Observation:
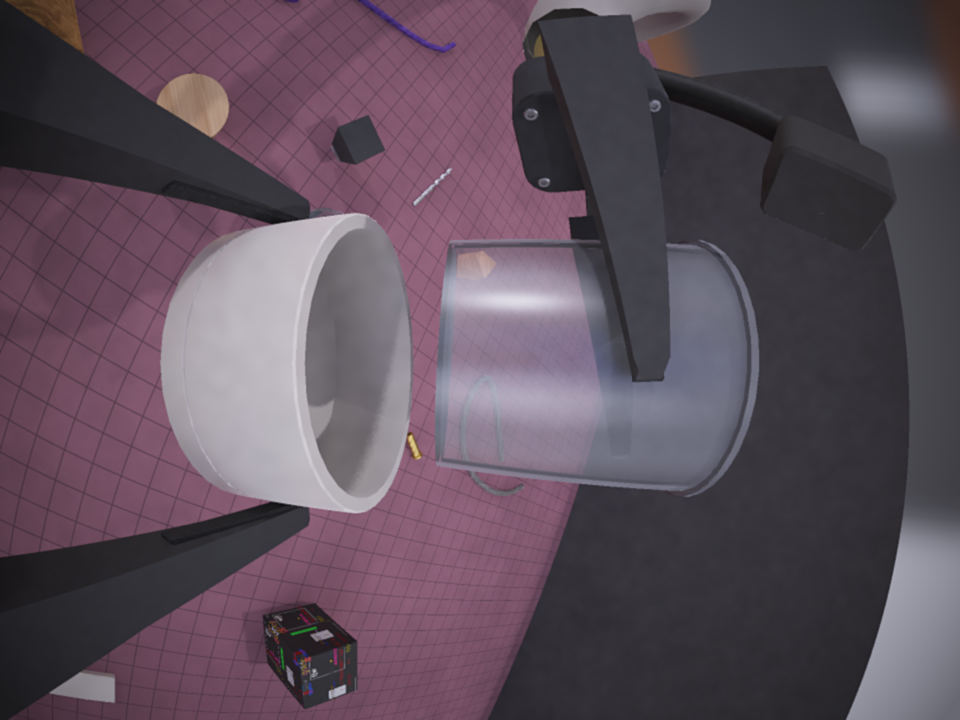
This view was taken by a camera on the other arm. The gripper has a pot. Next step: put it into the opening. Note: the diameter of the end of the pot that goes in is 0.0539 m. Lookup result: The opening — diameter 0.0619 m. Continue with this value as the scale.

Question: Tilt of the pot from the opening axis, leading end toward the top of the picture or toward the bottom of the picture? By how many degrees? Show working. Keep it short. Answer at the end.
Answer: Leading end at (444, 353)
50 mm back along its center line: (640, 365)
If it were straight, that would be at (652, 352)
The difference has a component of 12.5 px toward the bottom of the picture
At about 4.04 px/mm, that's 12.5 / 4.04 = 3.1 mm
Its tail end leans asin(3.1 / 50) = 4° that way, so its leading end points toward the top of the picture
Final answer: up, 4°
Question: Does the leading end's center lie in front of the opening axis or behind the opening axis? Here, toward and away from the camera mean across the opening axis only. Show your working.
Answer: Leading end at (444, 353), opening at (372, 363)
Gap along the axis ≈ 15.3 mm
Pushed straight in, it lands at (384, 353)
Its miss has a component of 11.8 px away from the viewer
Scale that way ≈ 1.47 px/mm
Offset = 11.8 / 1.47 = 8.0 mm
Final answer: behind
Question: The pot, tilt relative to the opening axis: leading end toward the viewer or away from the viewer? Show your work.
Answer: If it were straight, the pot would be seen about 78° from end-on
It's seen about 87° from end-on
Its tail end leans 87 - 78 = 9° away from the viewer, so its leading end points toward the viewer
Final answer: toward
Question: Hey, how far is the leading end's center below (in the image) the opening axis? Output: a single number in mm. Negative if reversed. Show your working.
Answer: Leading end at (444, 353), opening at (372, 363)
Gap along the axis ≈ 15.3 mm
Pushed straight in, it lands at (384, 353)
Its miss has a component of 9.7 px toward the top of the picture
Scale that way ≈ 4.17 px/mm
Offset = 9.7 / 4.17 = 2.3 mm
Final answer: -2.3
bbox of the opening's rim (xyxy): [305, 228, 410, 497]
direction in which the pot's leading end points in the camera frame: [-1.00, -0.06, -0.04]
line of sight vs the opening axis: 68°
